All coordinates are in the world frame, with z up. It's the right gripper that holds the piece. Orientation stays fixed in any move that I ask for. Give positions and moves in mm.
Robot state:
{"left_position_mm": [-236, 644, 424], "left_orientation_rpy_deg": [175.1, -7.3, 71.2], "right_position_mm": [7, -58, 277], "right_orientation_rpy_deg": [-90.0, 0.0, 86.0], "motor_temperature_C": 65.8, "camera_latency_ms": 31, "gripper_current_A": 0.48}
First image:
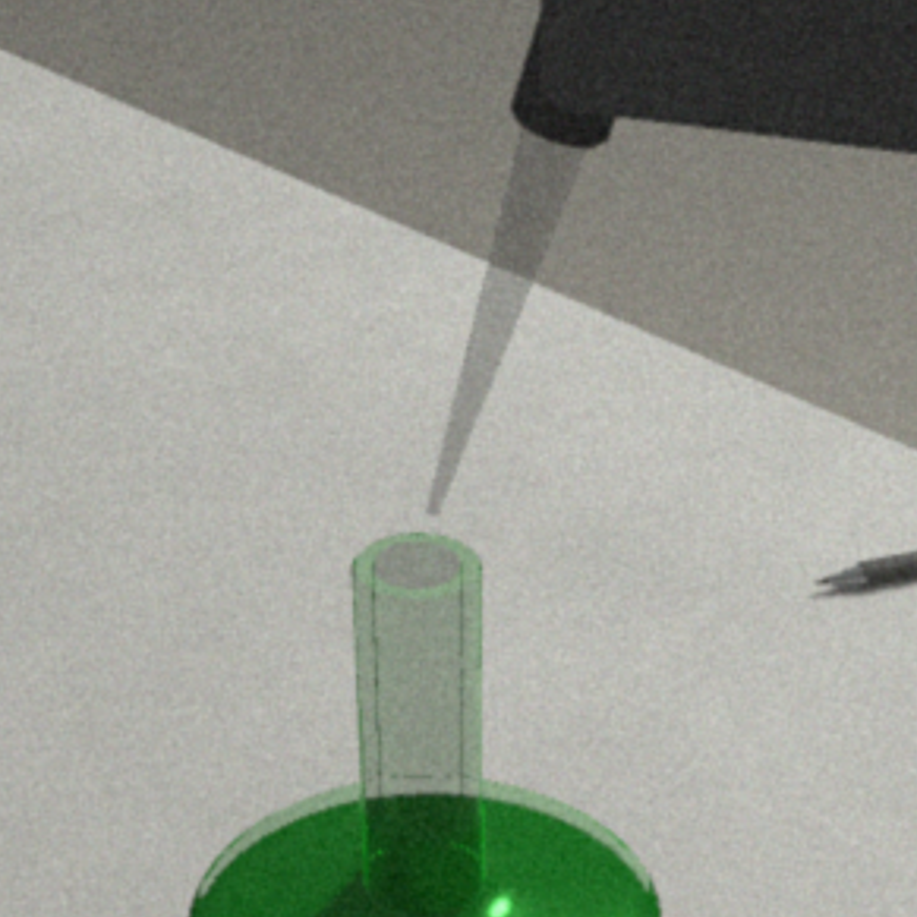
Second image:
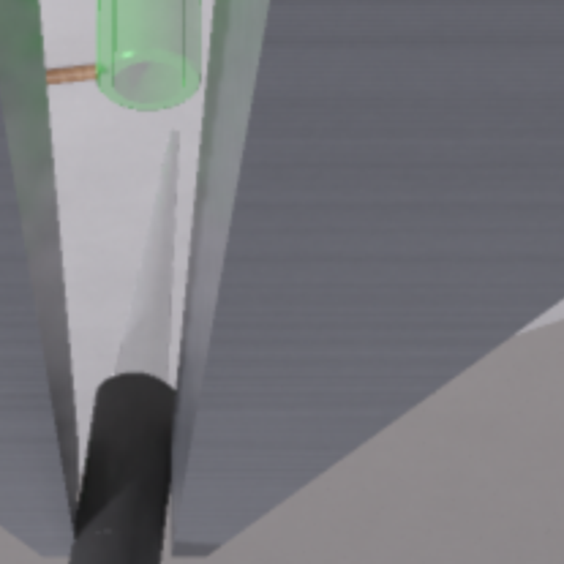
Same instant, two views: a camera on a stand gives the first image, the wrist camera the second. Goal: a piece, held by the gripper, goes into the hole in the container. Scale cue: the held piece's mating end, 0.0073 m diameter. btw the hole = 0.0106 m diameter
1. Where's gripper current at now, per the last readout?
0.48 A
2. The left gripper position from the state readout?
[-236, 644, 424]
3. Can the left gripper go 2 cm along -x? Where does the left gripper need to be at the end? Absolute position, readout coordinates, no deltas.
[-256, 644, 424]
